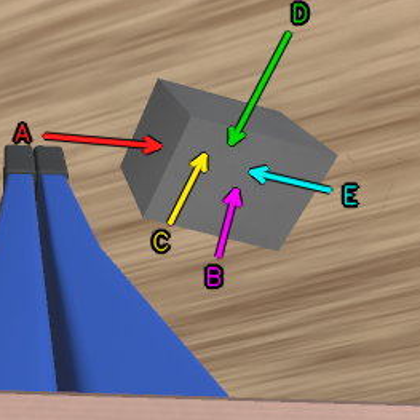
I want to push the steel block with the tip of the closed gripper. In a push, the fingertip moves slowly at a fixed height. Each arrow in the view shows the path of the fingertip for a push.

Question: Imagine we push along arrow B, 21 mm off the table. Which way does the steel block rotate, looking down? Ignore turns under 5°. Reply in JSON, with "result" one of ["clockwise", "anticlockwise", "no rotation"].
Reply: {"result": "anticlockwise"}
